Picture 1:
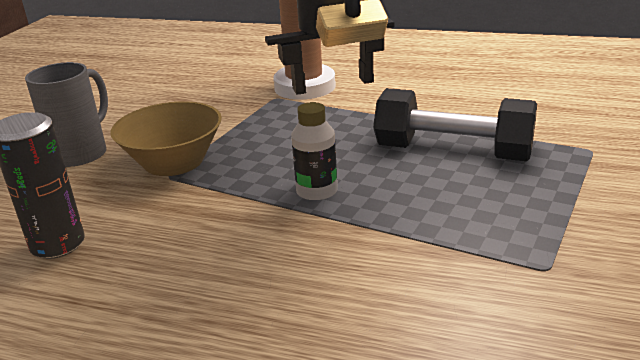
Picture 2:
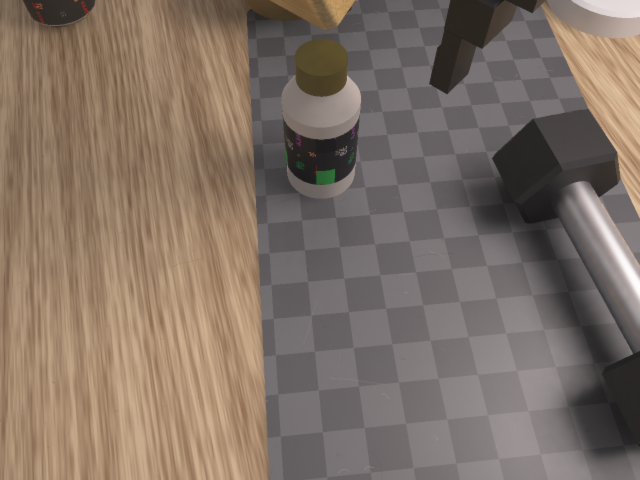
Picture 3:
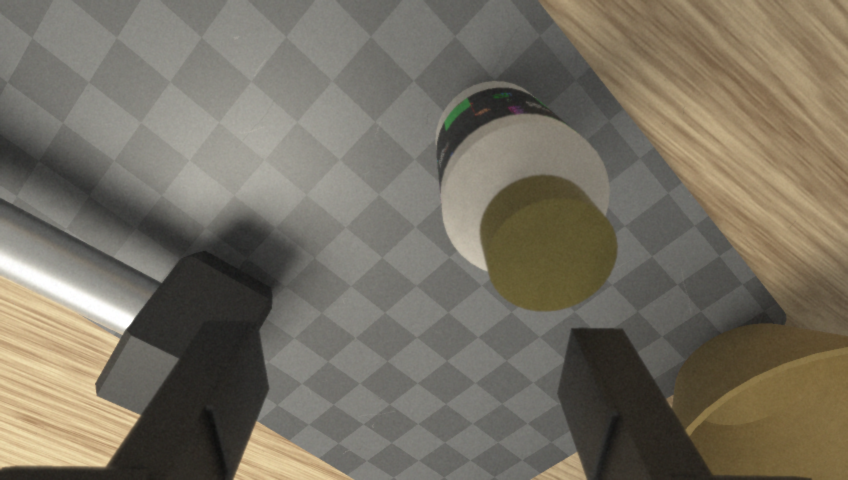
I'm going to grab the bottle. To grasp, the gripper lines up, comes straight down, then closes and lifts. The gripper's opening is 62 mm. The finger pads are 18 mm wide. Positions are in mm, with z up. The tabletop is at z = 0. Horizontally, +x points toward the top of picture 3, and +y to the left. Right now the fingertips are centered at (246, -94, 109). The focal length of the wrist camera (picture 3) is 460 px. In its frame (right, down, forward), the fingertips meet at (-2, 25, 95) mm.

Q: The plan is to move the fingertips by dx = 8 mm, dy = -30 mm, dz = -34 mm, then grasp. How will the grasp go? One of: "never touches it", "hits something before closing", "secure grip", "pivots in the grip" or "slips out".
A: secure grip

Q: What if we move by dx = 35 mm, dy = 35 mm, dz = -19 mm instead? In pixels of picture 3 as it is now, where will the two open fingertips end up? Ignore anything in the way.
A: (99, 161) and (397, 168)

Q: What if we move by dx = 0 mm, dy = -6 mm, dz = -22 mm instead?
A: (316, 294) and (563, 299)

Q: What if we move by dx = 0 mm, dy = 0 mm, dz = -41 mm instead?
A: (308, 257) and (524, 261)
